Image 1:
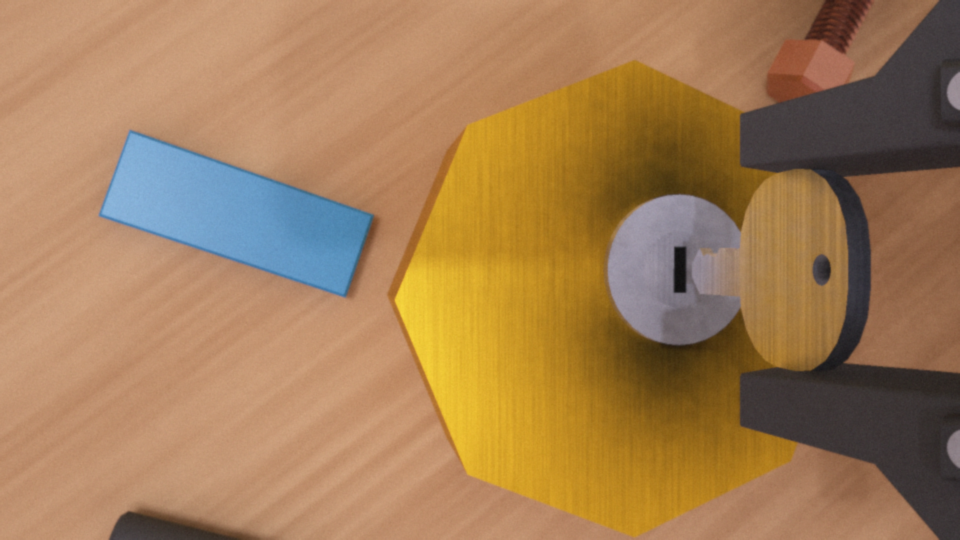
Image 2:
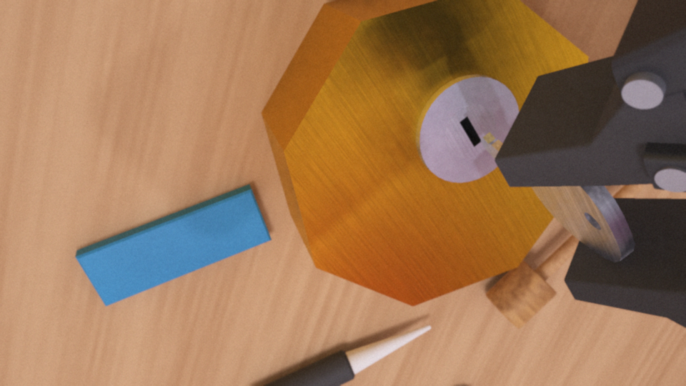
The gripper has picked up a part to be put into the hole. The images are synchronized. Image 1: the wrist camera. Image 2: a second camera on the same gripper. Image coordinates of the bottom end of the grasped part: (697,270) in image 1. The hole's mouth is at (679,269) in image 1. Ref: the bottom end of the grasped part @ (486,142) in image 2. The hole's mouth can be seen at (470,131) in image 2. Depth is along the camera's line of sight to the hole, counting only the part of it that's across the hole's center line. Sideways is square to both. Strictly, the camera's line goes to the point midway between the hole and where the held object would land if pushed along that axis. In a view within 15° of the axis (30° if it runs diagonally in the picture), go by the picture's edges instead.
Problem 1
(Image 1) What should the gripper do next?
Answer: It's lined up and straight, so push it straight in.
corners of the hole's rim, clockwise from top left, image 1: (673,246), (686,246), (686,292), (673,293)
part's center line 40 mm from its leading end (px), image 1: (833,270)
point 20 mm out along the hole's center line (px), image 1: (730,269)
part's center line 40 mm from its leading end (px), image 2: (600,216)
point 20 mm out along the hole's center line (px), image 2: (514,160)
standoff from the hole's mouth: 7.6 mm
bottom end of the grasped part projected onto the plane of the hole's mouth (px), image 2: (470,131)
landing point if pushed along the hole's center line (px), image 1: (680,269)
